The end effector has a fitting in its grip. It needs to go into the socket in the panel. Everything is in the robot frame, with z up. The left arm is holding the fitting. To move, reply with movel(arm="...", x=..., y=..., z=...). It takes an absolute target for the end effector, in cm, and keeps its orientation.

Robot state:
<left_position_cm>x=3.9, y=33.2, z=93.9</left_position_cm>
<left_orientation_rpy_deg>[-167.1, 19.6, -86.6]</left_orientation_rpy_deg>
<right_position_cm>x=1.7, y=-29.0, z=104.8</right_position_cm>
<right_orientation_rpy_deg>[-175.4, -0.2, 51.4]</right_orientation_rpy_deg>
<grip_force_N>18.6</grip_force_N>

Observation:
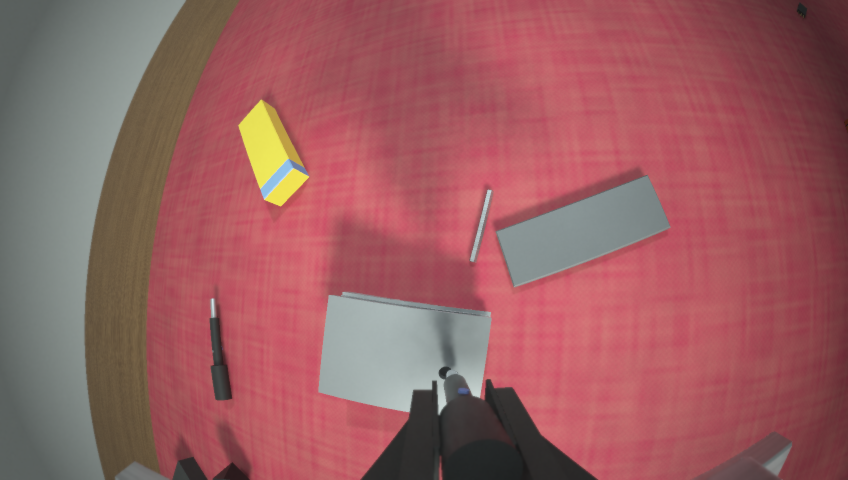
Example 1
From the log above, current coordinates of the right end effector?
x=1.7, y=-29.0, z=104.8
